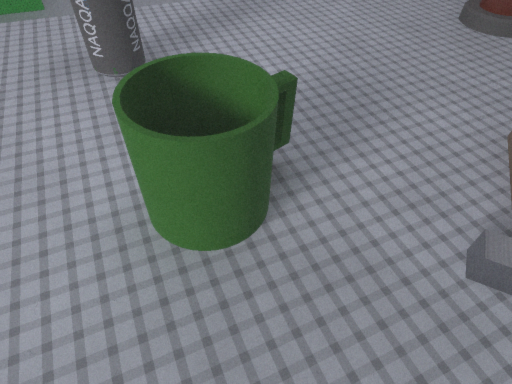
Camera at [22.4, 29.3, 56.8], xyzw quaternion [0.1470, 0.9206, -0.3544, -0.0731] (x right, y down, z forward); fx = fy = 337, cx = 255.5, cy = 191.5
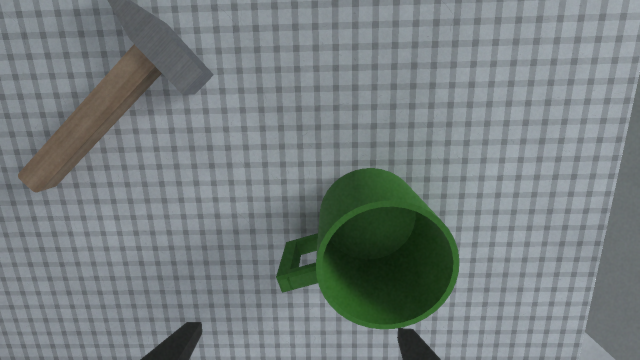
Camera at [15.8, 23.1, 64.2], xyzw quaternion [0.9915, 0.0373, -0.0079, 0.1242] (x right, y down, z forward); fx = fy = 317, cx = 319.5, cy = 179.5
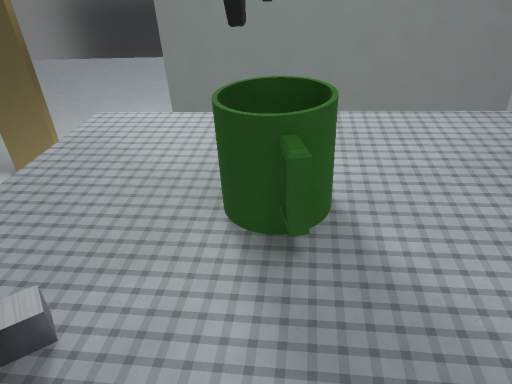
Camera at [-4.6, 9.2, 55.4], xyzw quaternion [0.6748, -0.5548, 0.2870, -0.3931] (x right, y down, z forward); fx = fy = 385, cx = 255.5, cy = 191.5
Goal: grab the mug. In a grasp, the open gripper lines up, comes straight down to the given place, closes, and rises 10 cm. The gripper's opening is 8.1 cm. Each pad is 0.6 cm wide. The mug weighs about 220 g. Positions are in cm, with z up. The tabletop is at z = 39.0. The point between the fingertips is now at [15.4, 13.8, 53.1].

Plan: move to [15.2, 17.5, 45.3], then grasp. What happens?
A finger hits the mug on the way in.

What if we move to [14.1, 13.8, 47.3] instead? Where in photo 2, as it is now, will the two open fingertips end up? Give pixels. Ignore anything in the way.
[217, 257] and [354, 261]

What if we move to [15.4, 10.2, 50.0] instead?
[225, 343] and [376, 348]

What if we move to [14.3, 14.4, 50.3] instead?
[201, 276] and [365, 280]
